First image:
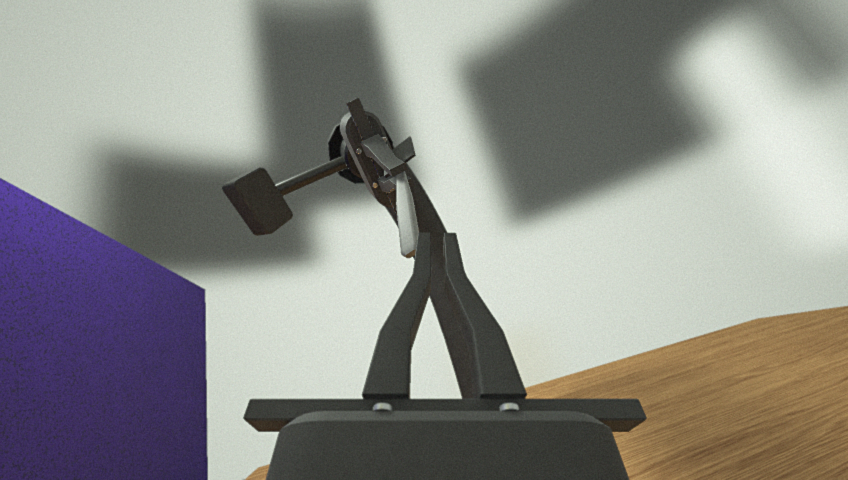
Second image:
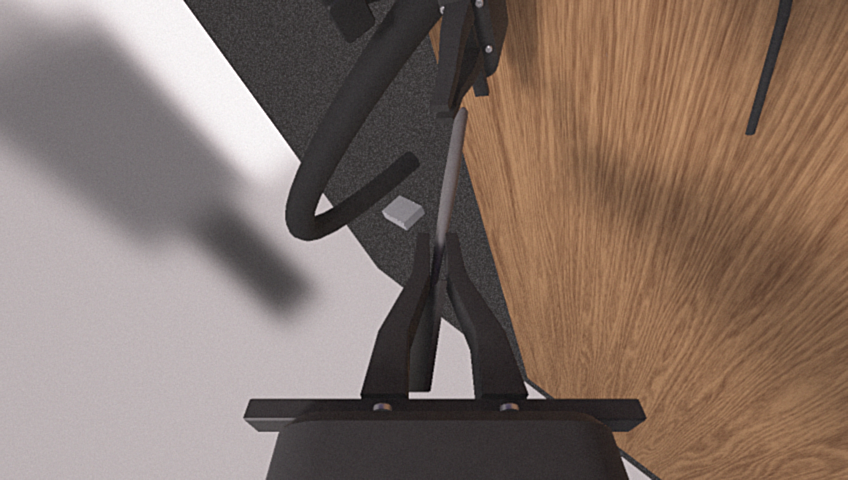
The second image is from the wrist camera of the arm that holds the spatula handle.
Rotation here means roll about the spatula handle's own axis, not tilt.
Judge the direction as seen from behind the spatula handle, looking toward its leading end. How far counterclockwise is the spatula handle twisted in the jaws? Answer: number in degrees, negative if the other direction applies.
-17

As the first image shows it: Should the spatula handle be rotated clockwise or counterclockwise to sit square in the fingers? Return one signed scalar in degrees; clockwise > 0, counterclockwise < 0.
17

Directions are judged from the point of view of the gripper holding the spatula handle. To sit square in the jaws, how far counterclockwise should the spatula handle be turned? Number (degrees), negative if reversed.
17

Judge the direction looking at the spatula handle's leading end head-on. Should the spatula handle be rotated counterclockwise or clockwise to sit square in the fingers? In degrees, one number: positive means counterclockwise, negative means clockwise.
-17
